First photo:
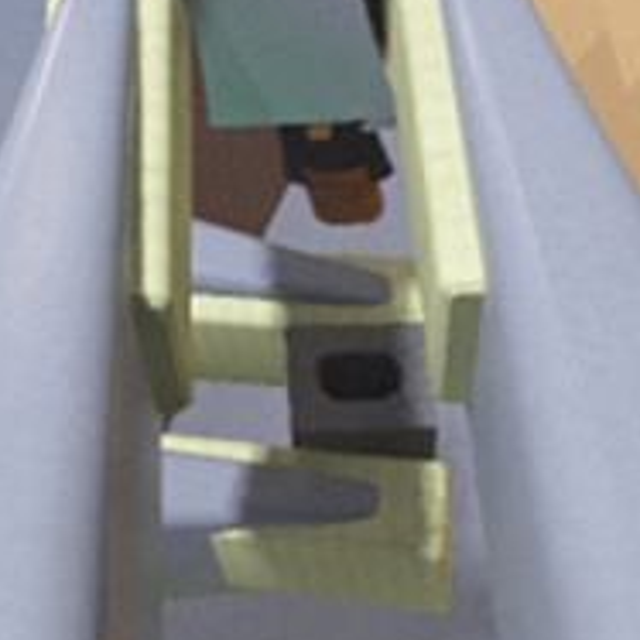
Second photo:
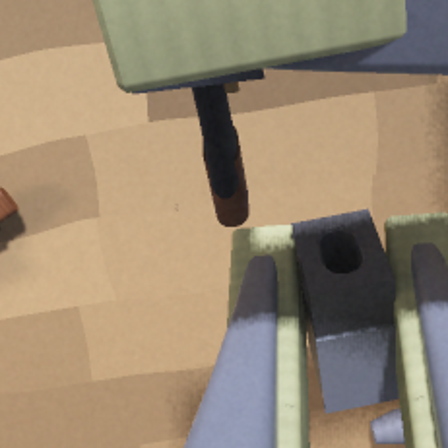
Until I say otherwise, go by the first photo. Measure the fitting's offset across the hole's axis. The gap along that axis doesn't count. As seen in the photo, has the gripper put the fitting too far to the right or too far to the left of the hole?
It has put it too far to the left.
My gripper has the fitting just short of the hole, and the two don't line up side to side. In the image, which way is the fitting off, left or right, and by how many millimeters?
Left, 0.7 mm
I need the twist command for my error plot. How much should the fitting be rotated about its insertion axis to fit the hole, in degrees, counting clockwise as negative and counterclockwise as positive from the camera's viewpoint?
6°
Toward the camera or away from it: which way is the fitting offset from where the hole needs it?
Away
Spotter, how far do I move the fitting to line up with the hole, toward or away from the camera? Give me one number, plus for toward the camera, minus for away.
+11.9 mm
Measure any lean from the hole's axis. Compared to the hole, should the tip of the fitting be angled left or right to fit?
Left.
